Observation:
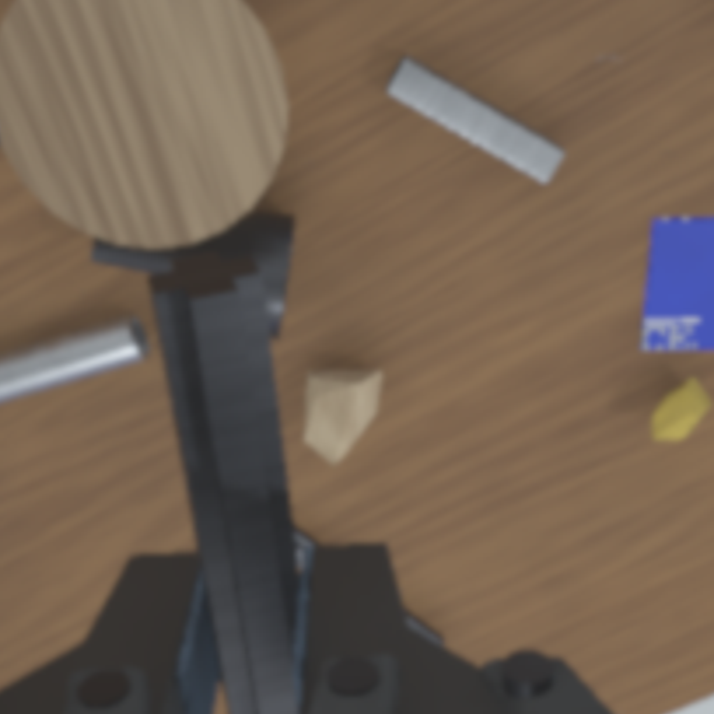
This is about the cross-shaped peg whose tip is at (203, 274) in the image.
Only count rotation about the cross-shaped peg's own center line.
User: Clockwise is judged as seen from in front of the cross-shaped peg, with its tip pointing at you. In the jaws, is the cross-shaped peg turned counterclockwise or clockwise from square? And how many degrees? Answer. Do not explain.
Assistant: counterclockwise, 19°
